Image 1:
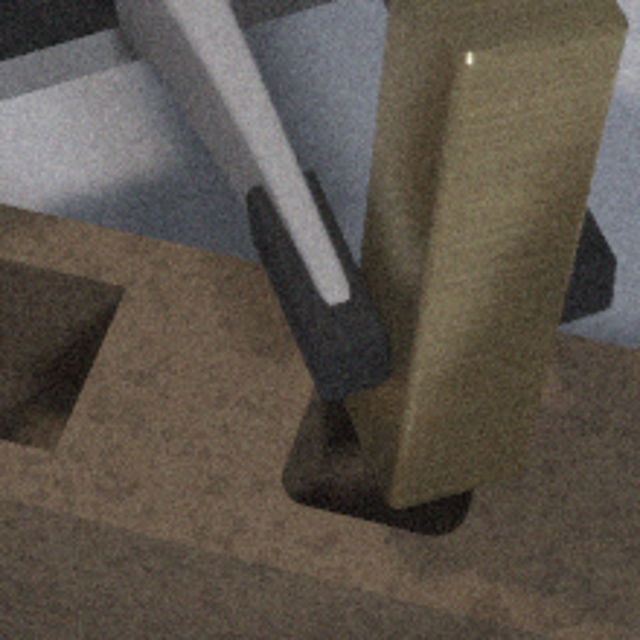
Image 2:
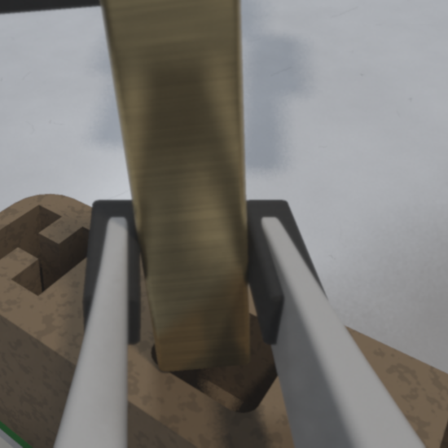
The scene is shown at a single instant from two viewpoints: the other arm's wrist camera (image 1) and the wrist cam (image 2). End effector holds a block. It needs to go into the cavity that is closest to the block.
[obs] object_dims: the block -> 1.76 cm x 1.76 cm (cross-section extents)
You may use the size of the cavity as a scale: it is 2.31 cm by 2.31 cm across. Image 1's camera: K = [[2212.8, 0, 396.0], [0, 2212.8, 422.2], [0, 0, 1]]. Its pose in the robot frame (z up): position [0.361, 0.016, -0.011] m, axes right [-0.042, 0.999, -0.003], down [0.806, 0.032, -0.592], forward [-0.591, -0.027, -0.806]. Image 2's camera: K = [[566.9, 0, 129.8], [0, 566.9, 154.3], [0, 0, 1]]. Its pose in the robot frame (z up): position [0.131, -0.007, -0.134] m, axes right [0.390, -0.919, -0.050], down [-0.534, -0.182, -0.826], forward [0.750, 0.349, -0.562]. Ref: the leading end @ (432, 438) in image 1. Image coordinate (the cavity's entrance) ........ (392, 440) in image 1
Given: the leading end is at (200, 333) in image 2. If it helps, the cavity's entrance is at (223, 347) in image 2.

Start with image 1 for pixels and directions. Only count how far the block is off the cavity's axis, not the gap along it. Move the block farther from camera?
Yes
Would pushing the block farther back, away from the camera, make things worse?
No
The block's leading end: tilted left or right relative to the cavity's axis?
Left
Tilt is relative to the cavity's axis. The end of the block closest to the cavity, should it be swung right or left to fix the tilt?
It should be swung right.
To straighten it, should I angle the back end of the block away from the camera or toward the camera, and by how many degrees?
Toward the camera, 4 degrees
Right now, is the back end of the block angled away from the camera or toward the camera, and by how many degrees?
Away from the camera, 4 degrees
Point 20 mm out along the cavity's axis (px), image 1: (387, 350)
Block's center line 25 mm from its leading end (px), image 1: (455, 310)
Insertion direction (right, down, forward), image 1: [0.03, 0.53, 0.85]
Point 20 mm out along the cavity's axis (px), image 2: (232, 271)
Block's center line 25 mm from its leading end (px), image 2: (191, 239)
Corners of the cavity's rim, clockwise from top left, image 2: (203, 289), (301, 338), (249, 421), (142, 356)
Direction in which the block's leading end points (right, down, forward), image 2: [0.13, 0.84, 0.52]
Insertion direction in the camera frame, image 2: [0.00, 0.86, 0.51]
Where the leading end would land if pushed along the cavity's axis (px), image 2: (199, 338)
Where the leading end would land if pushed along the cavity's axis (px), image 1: (433, 444)
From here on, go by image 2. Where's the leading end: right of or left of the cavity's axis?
Left
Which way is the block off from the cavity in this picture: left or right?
left
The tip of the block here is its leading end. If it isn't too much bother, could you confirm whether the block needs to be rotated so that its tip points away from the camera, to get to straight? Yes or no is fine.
No
